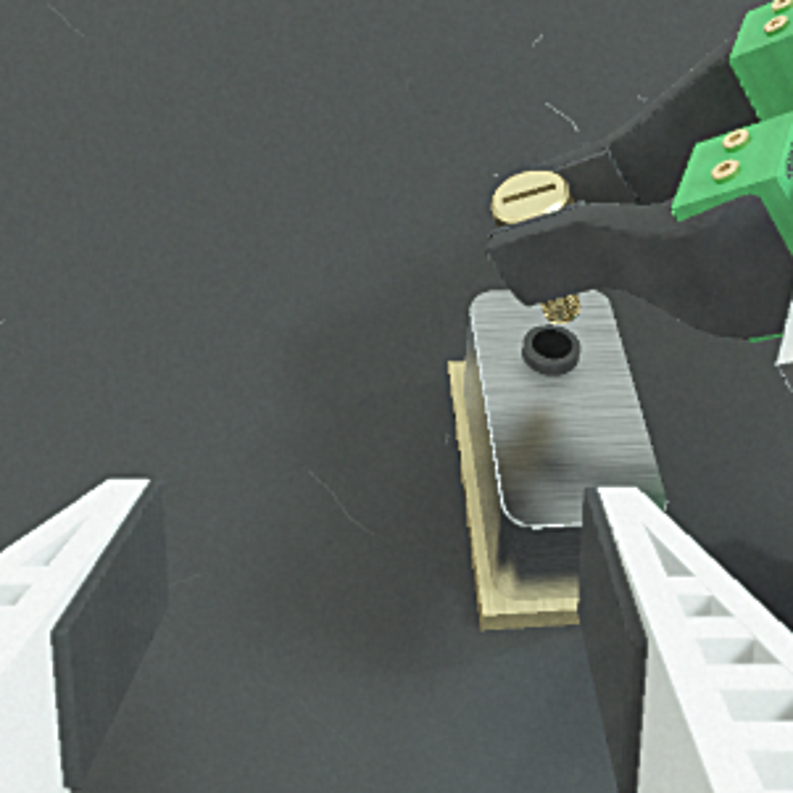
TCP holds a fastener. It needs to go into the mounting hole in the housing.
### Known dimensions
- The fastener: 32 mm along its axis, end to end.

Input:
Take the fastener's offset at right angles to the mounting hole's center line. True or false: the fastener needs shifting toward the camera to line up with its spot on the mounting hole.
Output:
False
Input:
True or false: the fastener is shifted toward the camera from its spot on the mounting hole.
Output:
True
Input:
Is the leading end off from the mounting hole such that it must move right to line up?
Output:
no
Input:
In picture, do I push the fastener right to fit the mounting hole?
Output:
No
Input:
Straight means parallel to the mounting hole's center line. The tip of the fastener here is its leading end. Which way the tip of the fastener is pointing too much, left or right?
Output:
It points too much to the right.
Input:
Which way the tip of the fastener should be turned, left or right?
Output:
It should be turned to the left.
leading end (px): [562, 311]
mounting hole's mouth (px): [552, 344]
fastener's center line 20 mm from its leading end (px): [542, 239]
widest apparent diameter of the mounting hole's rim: 41 px
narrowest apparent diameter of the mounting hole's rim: 29 px
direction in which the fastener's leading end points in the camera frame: [0.28, 0.70, 0.66]
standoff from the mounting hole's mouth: 13.9 mm
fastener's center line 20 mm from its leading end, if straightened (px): [575, 238]
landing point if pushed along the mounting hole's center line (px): [554, 357]
